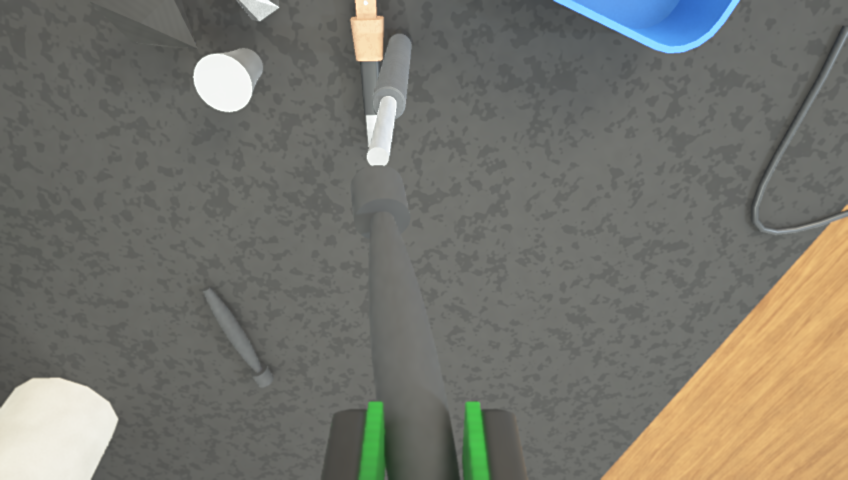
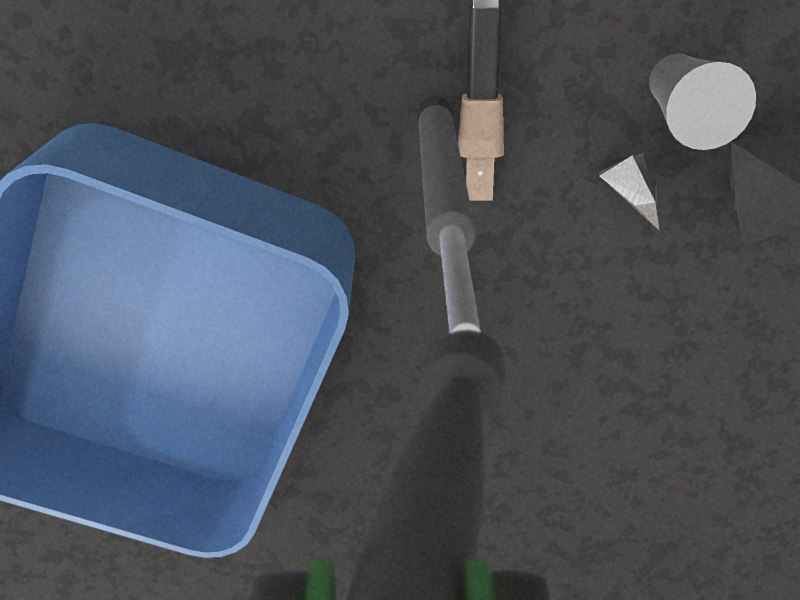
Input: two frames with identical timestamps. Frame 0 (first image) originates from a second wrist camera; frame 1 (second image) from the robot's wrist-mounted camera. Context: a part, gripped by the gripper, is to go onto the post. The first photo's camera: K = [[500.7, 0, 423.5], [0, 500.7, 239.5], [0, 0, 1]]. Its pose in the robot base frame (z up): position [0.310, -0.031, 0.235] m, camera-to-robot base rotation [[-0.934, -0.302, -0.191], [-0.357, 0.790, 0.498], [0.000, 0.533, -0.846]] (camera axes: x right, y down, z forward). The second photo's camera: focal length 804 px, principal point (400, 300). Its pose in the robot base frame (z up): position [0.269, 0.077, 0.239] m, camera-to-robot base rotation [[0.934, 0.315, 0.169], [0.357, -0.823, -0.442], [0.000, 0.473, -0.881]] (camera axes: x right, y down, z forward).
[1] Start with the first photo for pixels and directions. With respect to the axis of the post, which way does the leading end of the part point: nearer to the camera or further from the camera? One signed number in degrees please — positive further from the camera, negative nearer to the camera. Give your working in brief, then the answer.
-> Leading end at (376, 185)
50 mm back along its center line: (410, 391)
If it were straight, that would be at (347, 347)
The difference has a component of 44.3 px further from the camera
At about 4.95 px/mm, that's 44.3 / 4.95 = 8.9 mm
Its rear end leans asin(8.9 / 50) = 10° that way, so its leading end points nearer to the camera
=> -10
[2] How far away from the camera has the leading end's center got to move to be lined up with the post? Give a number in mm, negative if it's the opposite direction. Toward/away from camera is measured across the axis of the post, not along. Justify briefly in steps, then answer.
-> The first photo: leading end at (376, 185), post at (377, 157)
The second photo: leading end at (467, 365), post at (465, 336)
Let g be the gap along the axis, d the offset away from the first photo's camera, and s the offset to the right in the first photo
s ≈ 0.9 mm
In the first photo it looks 6.0 mm out along the axis: 0.4 g + 0.92 d - 0.01 s = 6.0
In the second photo it looks 4.4 mm out along the axis: 0.52 g - 0.8 d - 0.32 s = 4.4
Solving: g = 11.4 mm, d = 1.6 mm
=> -1.6
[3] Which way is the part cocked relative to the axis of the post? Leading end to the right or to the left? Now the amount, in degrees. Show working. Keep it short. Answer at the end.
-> Leading end at (376, 185)
50 mm back along its center line: (410, 391)
If it were straight, that would be at (347, 347)
The difference has a component of 72.9 px to the right
At about 6.94 px/mm, that's 72.9 / 6.94 = 10.5 mm
Its rear end leans asin(10.5 / 50) = 12° that way, so its leading end points to the left
=> 12 deg left
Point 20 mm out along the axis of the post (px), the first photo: (370, 196)
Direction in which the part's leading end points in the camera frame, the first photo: [-0.17, -0.70, 0.70]
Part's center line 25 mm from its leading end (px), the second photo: (450, 433)
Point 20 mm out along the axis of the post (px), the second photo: (475, 407)
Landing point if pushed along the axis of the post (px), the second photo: (462, 327)
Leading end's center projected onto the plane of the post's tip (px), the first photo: (380, 164)
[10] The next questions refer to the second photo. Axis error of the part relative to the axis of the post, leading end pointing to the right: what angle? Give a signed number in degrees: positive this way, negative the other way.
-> 7
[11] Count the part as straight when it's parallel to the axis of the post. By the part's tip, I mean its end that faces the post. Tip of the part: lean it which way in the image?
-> Left
